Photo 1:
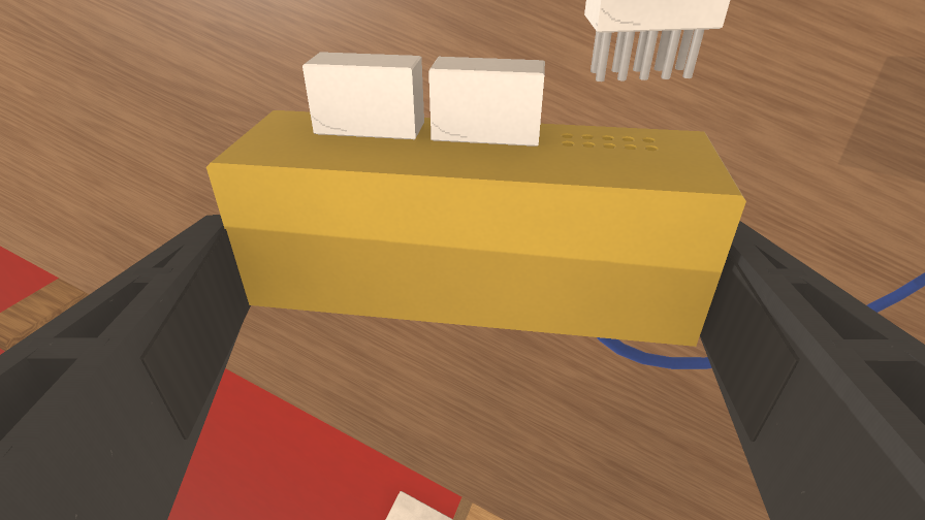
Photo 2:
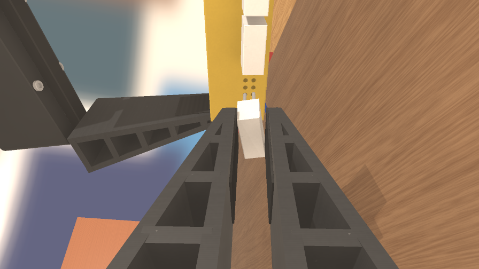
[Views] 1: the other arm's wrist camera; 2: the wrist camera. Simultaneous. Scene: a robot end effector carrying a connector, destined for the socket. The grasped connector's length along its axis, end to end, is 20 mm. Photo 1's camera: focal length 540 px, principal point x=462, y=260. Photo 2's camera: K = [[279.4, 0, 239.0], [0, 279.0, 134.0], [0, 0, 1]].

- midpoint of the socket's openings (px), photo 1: x=608, y=141
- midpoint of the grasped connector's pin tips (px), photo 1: x=640, y=74
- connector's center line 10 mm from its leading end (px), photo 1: x=653, y=8
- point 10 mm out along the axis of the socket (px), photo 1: x=617, y=84
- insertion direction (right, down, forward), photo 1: [0.00, 0.82, 0.58]
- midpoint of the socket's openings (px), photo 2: x=249, y=87
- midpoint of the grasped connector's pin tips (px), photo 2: x=251, y=108
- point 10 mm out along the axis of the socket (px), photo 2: x=251, y=99
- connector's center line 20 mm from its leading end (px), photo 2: x=251, y=139
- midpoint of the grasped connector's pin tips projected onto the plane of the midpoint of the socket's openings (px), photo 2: x=249, y=94
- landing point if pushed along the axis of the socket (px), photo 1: x=627, y=142
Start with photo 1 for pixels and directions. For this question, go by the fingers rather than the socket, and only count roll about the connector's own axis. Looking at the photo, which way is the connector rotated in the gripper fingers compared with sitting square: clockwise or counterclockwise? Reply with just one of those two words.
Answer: counterclockwise
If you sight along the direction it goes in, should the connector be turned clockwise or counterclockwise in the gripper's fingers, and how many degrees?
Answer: Clockwise, 8 degrees
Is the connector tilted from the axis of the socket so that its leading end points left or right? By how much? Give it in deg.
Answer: left, 1°
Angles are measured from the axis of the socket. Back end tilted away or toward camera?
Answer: toward
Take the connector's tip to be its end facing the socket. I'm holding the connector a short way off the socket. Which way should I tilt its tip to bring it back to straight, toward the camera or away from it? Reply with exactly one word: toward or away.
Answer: toward
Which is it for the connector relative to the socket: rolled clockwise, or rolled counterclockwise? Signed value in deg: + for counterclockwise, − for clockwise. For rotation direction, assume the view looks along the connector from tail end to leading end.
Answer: 11
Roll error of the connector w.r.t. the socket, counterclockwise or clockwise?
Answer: counterclockwise
